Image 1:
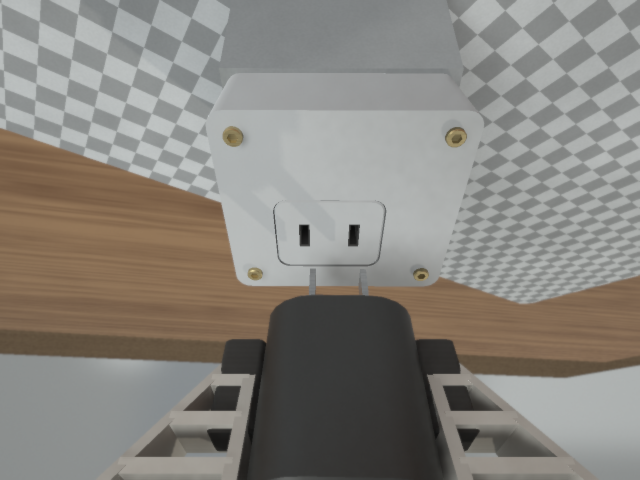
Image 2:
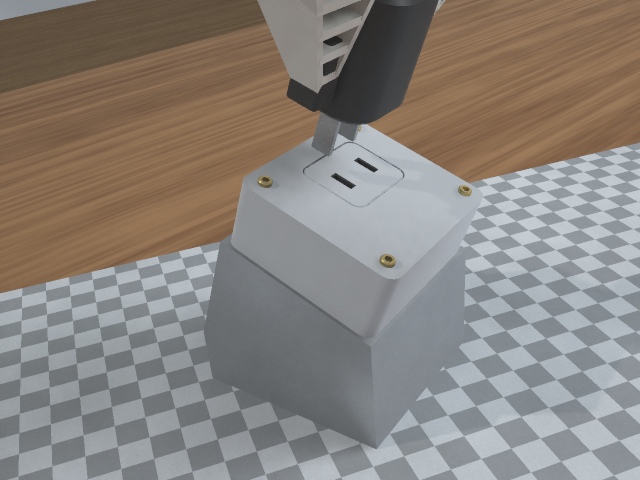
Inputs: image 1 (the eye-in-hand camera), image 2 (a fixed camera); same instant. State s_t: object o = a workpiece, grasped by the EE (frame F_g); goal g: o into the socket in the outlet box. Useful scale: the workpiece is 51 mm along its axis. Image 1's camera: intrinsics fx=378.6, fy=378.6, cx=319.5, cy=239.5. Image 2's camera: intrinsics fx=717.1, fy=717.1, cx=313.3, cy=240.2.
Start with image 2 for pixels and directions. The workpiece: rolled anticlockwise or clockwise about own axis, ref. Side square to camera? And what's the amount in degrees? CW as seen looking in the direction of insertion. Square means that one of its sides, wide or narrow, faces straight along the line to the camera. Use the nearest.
Clockwise, 26 deg
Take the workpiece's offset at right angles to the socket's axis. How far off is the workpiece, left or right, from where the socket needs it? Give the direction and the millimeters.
8.6 mm left
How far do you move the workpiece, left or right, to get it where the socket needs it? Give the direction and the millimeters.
8.6 mm right
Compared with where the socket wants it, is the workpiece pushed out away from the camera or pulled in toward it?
Pushed out
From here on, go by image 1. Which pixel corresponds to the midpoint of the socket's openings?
(329, 235)
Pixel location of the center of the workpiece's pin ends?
(337, 276)
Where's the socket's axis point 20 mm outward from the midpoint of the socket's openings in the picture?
(330, 295)
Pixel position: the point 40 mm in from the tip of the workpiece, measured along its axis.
(341, 438)
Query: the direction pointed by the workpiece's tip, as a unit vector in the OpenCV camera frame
[0.02, -0.66, 0.75]
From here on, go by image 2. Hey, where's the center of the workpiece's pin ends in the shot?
(333, 144)
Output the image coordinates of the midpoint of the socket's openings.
(354, 172)
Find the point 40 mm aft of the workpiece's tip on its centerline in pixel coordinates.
(370, 16)
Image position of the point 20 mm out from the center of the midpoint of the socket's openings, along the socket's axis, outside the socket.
(373, 115)
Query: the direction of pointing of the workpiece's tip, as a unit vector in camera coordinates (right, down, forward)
[-0.22, 0.74, 0.64]
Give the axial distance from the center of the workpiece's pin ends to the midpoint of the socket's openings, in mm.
6.5 mm
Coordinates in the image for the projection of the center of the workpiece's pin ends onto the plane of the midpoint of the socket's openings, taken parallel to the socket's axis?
(328, 161)
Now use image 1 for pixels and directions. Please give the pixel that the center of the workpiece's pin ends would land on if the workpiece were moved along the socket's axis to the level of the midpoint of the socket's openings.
(336, 259)
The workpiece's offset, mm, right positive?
1.8 mm
